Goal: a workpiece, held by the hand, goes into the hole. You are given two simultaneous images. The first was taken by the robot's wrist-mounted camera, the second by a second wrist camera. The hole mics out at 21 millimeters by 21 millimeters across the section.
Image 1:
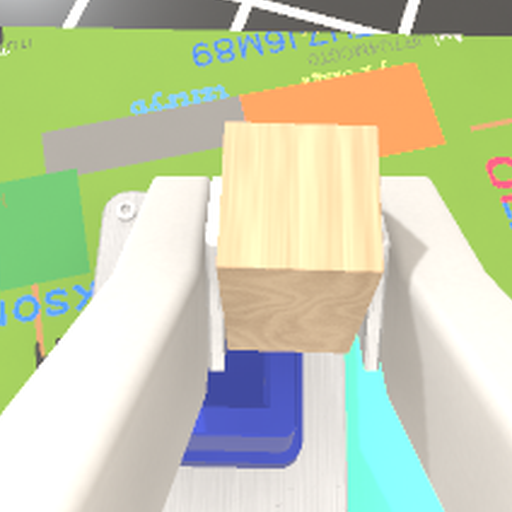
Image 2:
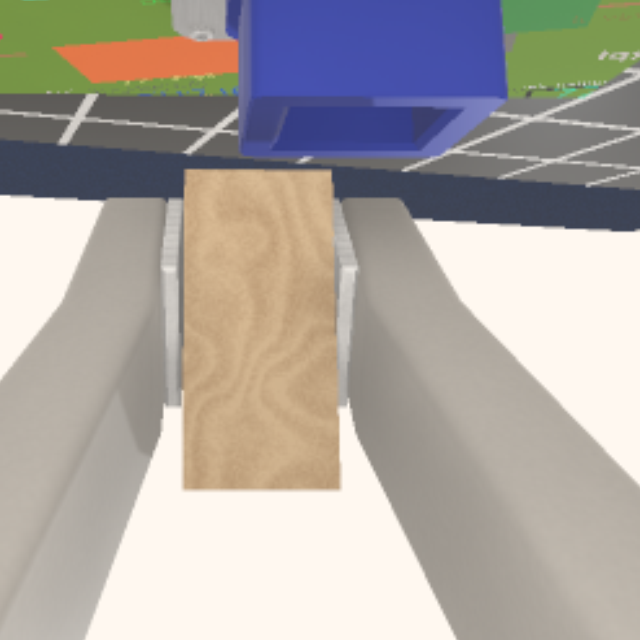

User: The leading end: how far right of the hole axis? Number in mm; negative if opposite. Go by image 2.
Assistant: -15.1
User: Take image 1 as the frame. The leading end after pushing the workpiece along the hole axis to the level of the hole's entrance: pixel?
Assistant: (287, 304)
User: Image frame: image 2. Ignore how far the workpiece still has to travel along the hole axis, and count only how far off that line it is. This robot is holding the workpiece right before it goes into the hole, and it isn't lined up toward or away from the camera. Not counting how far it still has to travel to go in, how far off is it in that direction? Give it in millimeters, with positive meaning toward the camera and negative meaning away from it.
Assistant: -4.4 mm
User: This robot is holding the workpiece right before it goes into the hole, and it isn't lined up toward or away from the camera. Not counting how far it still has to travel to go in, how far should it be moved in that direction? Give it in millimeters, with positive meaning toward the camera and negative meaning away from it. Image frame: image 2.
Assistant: +4.4 mm
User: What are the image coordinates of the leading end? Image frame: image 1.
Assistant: (289, 293)
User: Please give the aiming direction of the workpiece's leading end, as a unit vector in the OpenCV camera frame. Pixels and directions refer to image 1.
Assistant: [0.00, 0.45, 0.89]
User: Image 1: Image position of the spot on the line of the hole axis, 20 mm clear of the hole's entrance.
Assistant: (196, 304)
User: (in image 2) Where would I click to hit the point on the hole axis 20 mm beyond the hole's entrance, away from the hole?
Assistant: (363, 274)
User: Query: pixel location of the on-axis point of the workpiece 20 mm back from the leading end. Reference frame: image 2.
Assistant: (254, 324)
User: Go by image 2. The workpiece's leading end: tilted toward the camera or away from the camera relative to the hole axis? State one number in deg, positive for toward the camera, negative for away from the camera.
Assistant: 0
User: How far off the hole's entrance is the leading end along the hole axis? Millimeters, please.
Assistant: 6.4 mm
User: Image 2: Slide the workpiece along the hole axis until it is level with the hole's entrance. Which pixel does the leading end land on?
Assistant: (252, 141)
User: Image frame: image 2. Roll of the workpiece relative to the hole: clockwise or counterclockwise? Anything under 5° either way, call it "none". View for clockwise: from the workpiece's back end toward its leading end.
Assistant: none
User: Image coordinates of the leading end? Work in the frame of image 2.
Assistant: (253, 184)
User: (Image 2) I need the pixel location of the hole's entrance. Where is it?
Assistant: (358, 131)
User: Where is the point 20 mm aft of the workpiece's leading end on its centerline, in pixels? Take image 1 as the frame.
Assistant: (293, 252)
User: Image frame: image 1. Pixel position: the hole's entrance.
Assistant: (204, 337)
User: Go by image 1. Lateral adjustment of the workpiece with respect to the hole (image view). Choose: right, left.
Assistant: Left
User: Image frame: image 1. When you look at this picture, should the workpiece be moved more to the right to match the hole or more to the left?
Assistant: left
